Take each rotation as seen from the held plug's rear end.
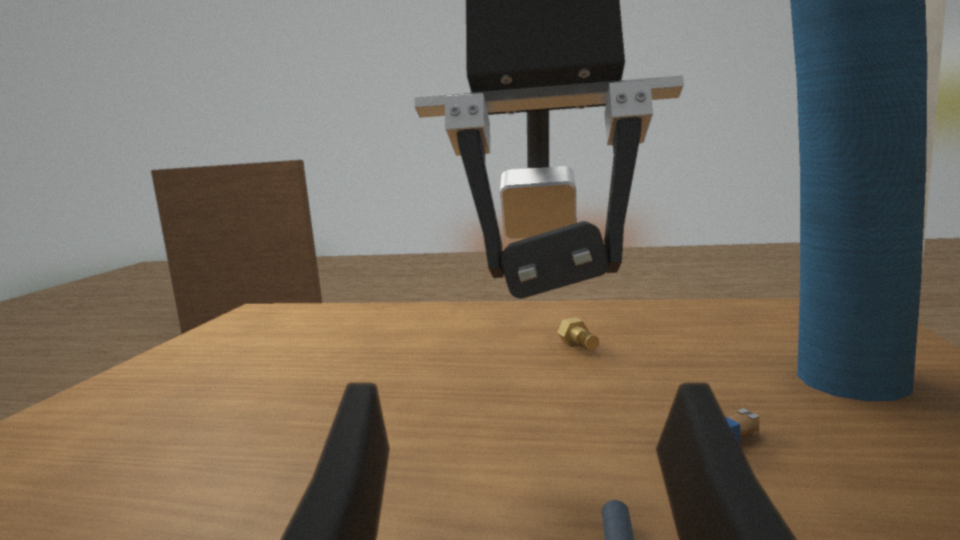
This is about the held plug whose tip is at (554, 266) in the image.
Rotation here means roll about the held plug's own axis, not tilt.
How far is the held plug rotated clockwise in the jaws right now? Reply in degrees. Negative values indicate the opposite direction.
14

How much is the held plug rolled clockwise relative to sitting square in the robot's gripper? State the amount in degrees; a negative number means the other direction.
14

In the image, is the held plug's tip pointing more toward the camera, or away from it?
Toward
